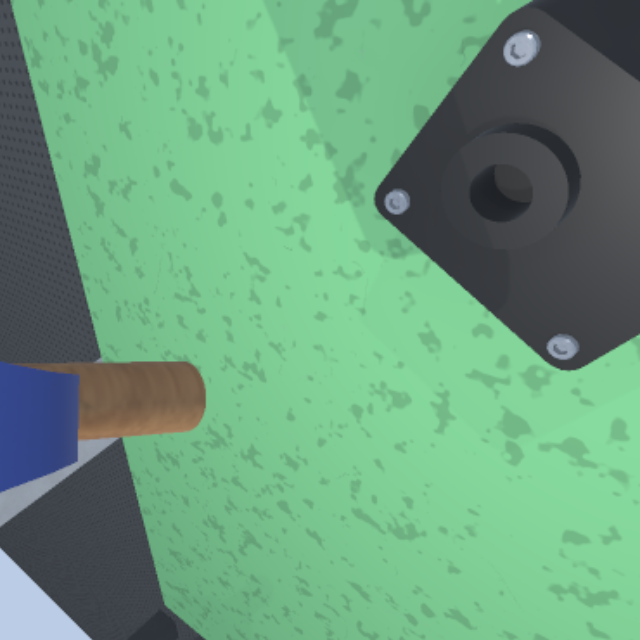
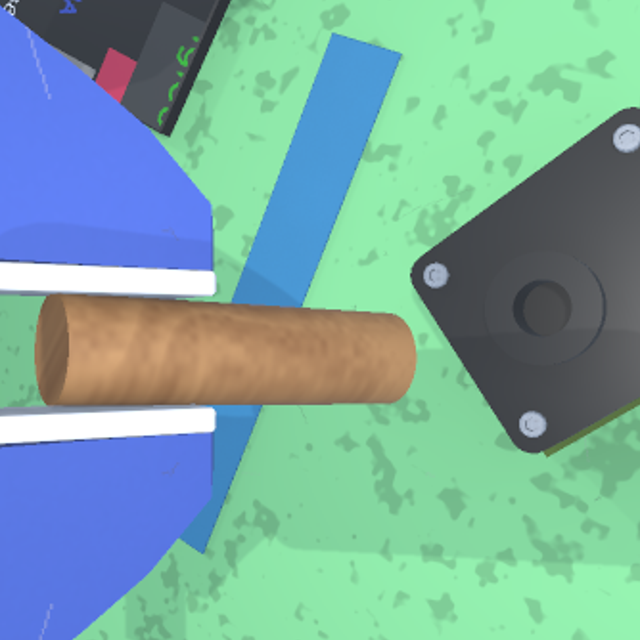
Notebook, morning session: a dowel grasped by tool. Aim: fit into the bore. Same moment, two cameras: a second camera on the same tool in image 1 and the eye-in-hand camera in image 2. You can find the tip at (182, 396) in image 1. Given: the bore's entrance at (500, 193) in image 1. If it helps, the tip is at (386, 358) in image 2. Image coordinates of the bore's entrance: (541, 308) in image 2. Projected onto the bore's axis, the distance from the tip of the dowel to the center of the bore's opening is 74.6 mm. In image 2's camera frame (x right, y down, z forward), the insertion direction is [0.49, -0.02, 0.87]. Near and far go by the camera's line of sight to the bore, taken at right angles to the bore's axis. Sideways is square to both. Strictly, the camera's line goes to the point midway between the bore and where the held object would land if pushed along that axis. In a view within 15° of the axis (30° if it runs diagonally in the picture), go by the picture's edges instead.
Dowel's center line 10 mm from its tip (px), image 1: (127, 399)
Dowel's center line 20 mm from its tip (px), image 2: (236, 354)
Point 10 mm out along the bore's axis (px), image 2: (530, 306)
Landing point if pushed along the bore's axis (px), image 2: (529, 351)
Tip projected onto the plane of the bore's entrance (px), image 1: (453, 193)

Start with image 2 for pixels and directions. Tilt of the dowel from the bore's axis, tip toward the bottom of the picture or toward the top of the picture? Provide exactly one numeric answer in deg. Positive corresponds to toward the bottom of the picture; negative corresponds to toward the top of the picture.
2

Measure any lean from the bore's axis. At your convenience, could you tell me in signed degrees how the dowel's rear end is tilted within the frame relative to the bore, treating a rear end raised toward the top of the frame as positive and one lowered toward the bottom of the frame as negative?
+2°

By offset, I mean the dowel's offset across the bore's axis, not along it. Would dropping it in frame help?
No

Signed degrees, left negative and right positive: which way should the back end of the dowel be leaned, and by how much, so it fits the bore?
+30°

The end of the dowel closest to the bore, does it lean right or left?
It leans right.
